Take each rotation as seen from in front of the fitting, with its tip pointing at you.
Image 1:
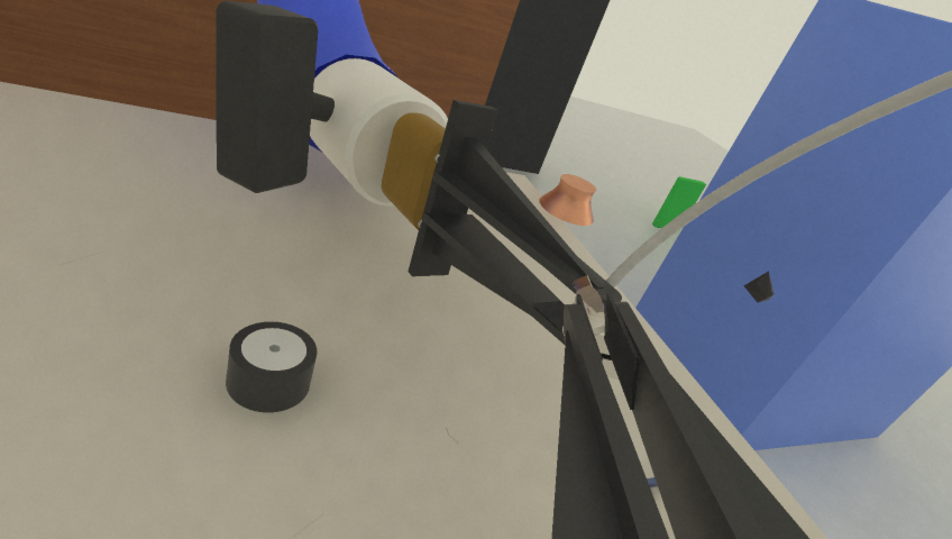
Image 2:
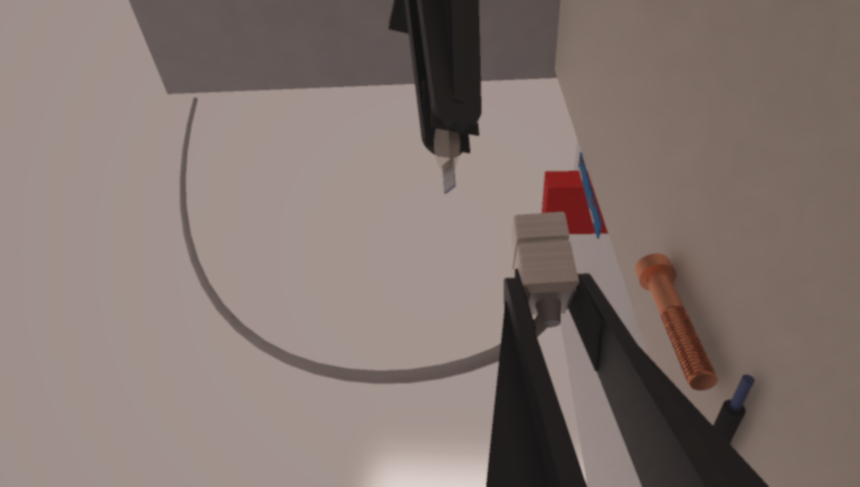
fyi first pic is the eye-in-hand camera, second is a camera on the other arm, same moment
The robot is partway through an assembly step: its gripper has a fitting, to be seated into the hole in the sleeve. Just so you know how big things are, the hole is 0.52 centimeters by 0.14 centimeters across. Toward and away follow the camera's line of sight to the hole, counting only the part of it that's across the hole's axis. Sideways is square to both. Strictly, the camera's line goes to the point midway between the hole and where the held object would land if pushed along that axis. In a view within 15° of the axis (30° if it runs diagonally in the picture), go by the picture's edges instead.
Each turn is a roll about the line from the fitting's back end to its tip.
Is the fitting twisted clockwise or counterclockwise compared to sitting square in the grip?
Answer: clockwise
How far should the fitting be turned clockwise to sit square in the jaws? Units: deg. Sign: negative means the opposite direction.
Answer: -22
